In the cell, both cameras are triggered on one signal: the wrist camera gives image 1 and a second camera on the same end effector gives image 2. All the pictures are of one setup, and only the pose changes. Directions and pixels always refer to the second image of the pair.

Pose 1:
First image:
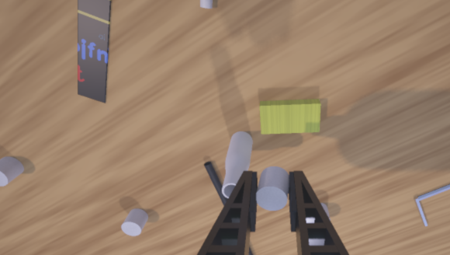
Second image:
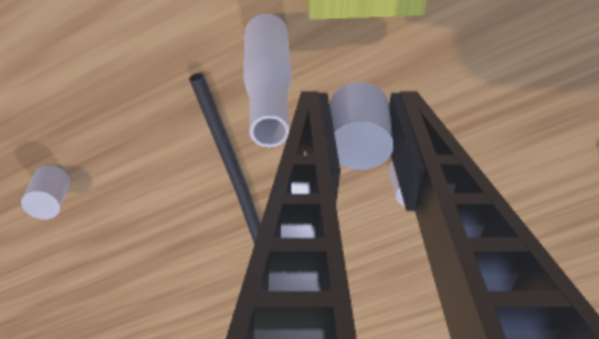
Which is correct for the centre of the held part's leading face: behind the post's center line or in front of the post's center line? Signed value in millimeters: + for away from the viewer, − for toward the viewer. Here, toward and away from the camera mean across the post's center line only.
-5.5
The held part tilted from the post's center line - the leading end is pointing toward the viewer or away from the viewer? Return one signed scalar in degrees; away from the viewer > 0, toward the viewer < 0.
-2
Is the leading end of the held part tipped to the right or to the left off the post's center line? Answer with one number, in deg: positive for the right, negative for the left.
+7
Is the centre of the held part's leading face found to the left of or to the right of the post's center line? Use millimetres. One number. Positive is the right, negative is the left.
+23.2
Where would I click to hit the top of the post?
(269, 131)
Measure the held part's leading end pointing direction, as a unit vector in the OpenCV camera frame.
[0.12, -0.61, 0.78]

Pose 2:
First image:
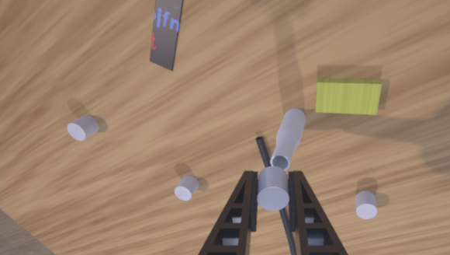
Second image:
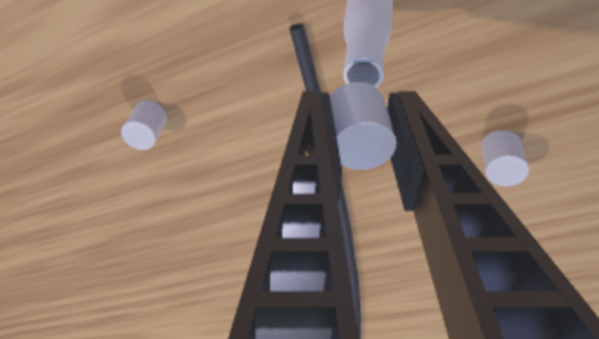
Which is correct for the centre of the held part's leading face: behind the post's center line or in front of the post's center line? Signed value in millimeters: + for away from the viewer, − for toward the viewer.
+1.4
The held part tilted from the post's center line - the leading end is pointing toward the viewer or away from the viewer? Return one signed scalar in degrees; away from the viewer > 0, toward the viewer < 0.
-2
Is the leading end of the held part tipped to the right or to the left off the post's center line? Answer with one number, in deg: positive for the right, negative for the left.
-11
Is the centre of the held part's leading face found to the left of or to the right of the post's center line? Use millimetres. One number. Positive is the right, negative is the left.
-1.4
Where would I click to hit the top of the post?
(363, 75)
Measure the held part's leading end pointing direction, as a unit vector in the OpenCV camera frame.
[0.00, -0.61, 0.79]

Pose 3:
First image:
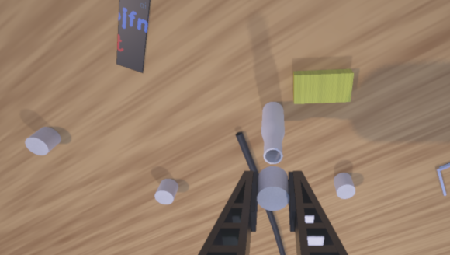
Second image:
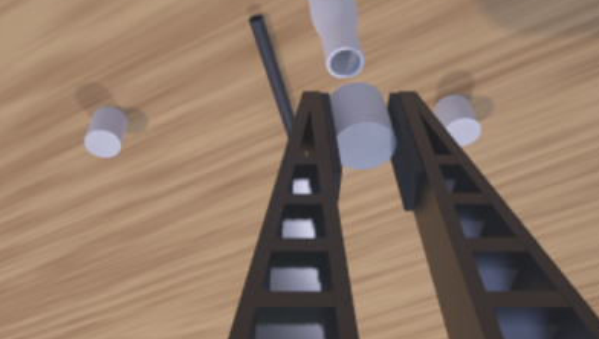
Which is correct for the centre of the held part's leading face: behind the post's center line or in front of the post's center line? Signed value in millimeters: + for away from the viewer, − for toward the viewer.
0.0
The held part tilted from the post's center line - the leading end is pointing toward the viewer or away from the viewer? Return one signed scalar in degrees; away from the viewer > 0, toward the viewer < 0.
0
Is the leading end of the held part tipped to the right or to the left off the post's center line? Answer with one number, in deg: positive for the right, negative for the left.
0
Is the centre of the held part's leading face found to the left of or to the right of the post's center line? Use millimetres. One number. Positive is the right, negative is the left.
0.0
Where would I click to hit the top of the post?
(345, 63)
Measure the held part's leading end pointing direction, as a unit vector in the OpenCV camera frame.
[0.00, -0.61, 0.79]

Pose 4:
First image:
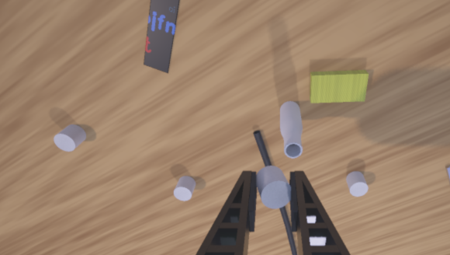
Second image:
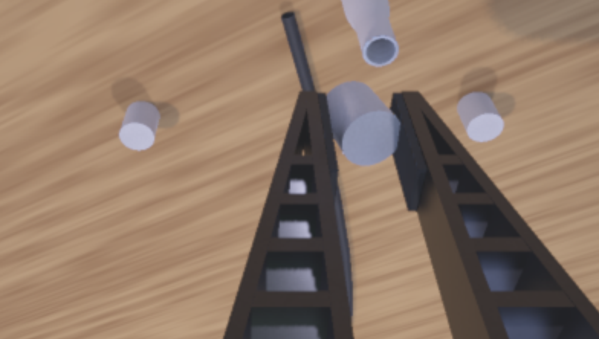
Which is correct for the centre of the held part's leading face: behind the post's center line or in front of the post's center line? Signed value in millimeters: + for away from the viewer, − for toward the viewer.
-4.6
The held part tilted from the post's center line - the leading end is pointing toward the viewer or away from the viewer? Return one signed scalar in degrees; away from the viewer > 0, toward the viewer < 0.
+2
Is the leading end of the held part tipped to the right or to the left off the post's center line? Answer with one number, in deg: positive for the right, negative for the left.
-15
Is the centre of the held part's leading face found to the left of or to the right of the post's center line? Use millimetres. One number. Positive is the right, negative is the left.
-12.0
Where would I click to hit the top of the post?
(380, 51)
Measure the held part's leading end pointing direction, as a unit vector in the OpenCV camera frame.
[-0.22, -0.47, 0.85]

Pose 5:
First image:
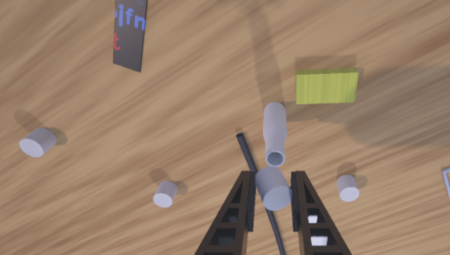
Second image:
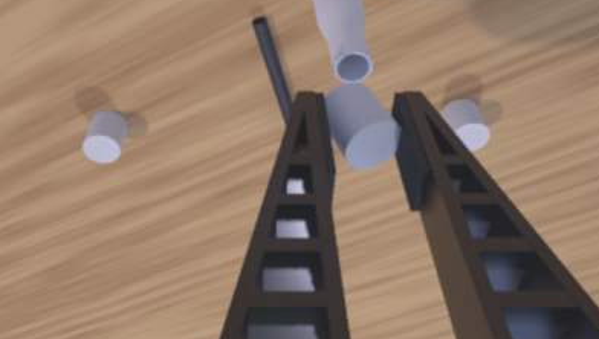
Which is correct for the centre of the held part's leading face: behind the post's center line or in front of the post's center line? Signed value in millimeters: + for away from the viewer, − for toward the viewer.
+1.1
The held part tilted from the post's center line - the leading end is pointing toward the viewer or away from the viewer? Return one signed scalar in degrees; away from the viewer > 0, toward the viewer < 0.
-7
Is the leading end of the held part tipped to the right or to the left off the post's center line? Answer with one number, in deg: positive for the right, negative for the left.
-17
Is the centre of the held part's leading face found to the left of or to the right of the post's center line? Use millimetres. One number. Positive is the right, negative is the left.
-4.0
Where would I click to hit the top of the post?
(353, 67)
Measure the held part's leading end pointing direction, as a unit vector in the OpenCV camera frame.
[-0.31, -0.60, 0.73]
